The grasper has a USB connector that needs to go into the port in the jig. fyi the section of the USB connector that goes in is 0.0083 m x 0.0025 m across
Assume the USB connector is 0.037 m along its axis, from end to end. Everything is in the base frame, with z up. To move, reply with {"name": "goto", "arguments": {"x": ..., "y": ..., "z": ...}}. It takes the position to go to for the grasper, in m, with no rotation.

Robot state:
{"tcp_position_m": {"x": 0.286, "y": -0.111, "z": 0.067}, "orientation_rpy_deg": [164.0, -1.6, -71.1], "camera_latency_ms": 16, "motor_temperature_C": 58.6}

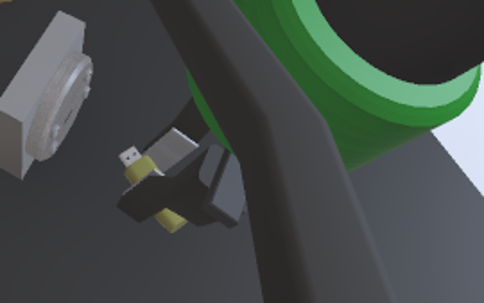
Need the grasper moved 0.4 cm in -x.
{"name": "goto", "arguments": {"x": 0.282, "y": -0.111, "z": 0.067}}
